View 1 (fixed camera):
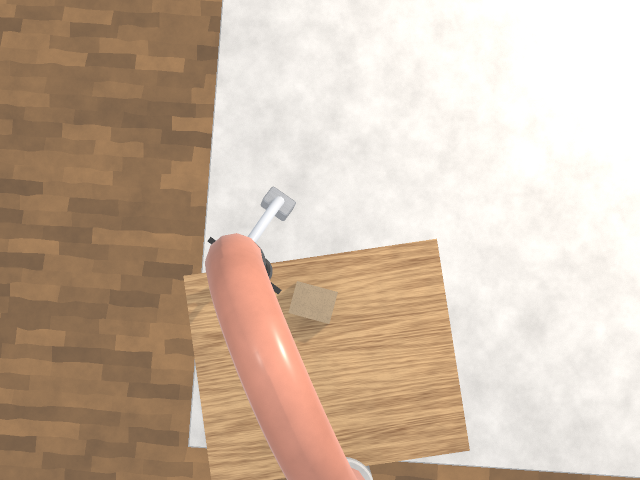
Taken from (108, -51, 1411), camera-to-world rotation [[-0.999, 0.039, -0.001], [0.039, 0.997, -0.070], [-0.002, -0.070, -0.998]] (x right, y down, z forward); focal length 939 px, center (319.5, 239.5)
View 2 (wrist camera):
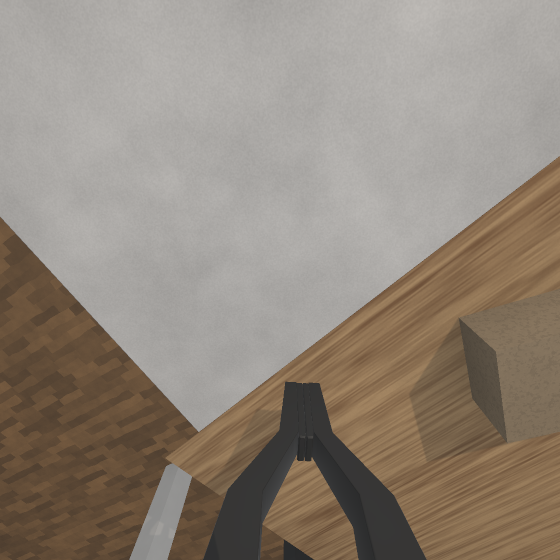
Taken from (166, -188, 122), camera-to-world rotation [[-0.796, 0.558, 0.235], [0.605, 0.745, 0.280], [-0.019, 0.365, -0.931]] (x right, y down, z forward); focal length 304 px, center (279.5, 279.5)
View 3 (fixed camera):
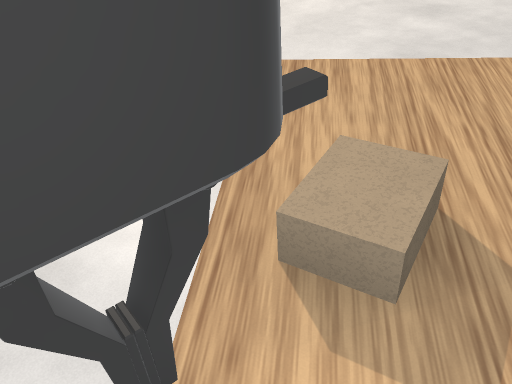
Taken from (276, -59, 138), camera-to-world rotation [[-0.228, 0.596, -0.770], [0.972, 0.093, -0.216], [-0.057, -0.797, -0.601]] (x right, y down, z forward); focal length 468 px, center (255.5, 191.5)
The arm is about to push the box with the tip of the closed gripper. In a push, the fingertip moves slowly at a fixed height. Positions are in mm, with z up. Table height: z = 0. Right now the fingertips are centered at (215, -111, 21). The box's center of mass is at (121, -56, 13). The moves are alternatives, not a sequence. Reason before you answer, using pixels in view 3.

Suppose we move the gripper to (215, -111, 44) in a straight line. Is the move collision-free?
Path of the gripper's tip: (145, 379) to (126, 327)
Height above the table: 21 mm to 44 mm
Nothing is in the way.
Answer: Yes

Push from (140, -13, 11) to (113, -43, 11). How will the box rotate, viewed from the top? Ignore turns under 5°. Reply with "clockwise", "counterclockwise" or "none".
Center of mass: (364, 209)
Path: (483, 257) to (397, 204)
Looking along the push, its line passes 15 mm right of the center of mass.
Pushing on the right turns it counterclockwise.
Answer: counterclockwise
